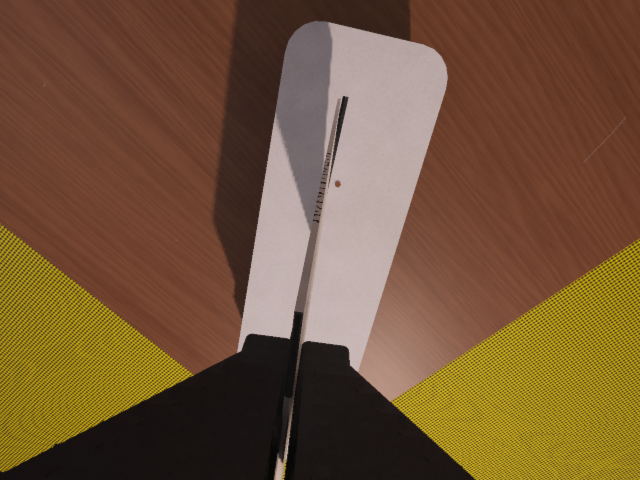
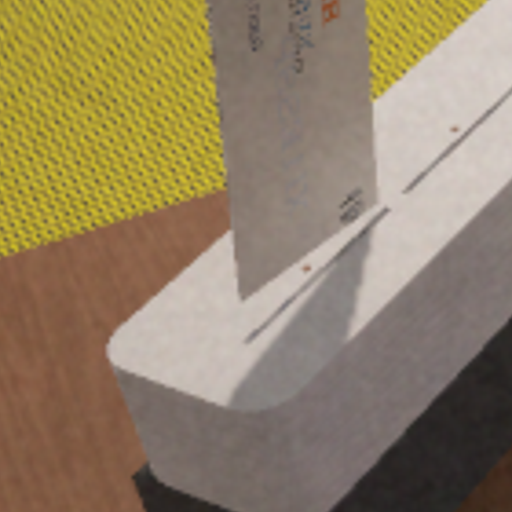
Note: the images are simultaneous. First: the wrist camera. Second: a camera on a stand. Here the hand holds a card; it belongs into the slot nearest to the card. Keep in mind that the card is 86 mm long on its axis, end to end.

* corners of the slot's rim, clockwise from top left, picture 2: (243, 341), (384, 207), (390, 209), (249, 343)
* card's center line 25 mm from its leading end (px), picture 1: (319, 225)
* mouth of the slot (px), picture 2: (319, 273)
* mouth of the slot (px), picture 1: (326, 181)

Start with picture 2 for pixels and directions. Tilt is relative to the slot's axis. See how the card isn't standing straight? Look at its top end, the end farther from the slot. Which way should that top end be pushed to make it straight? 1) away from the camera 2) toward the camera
2

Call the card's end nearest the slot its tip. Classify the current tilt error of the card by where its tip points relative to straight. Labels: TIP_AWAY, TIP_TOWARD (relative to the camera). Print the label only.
TIP_TOWARD

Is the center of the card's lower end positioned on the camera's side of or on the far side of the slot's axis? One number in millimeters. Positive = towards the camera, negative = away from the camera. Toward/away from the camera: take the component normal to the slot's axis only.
0.3

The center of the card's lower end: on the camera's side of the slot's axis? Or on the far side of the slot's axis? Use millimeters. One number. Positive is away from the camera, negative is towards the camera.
-0.3
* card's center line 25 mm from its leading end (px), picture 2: (303, 151)

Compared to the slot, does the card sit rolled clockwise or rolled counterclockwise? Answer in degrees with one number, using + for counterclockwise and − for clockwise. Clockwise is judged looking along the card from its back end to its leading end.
4

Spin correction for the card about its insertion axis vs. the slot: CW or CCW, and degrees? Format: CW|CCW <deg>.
CW 4
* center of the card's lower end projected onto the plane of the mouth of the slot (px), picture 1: (327, 180)
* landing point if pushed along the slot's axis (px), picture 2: (318, 274)
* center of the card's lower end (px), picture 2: (312, 250)
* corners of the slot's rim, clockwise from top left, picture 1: (342, 97), (348, 98), (313, 254), (308, 253)
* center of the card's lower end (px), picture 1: (326, 185)
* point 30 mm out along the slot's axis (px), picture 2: (290, 167)

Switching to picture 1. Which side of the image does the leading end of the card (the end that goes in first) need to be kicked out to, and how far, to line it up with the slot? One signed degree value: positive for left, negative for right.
3°

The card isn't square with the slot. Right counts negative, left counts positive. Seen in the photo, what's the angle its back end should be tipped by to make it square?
-3°

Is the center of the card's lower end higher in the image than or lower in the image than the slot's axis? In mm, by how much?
0.4 mm higher
